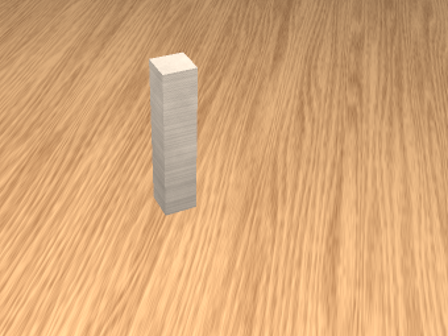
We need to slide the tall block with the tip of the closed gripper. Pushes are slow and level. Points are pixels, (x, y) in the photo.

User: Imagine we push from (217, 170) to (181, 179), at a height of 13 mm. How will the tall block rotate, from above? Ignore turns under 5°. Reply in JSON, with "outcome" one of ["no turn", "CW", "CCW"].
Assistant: {"outcome": "CCW"}
